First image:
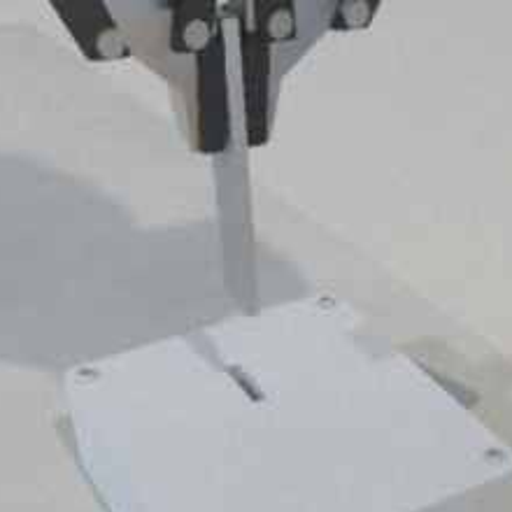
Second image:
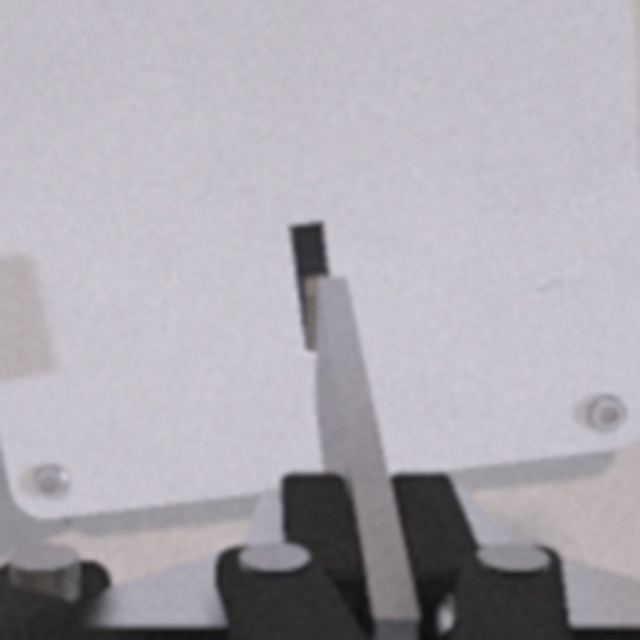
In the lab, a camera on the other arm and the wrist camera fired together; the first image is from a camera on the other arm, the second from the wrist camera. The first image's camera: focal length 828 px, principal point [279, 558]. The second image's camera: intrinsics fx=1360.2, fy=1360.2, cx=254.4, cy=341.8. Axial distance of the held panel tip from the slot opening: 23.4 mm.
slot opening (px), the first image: [245, 381]
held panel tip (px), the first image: [242, 302]
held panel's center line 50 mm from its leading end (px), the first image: [220, 55]
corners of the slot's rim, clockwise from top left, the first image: [223, 367], [238, 362], [268, 397], [253, 402]
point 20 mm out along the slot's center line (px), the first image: [244, 311]
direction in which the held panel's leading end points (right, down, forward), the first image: [0.05, 0.72, 0.69]
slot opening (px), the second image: [313, 288]
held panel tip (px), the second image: [330, 342]
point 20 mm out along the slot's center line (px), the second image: [320, 344]
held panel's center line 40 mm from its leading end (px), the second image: [367, 561]
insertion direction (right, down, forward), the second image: [0.01, -0.34, 0.94]
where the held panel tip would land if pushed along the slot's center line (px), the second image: [321, 276]
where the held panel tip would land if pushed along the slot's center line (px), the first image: [244, 385]
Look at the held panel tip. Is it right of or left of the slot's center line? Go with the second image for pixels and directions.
right
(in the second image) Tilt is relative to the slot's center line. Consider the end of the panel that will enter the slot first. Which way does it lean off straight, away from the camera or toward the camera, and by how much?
Toward the camera, 6°
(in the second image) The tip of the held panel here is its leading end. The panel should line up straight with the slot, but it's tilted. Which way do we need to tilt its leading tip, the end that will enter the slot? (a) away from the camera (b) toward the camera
a
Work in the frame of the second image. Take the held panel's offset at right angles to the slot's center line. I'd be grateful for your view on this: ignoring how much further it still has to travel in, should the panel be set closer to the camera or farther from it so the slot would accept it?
farther
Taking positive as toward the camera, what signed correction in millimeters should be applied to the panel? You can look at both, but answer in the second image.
-1.4 mm
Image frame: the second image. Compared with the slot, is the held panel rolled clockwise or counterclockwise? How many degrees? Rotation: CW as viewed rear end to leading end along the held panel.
clockwise, 8 degrees
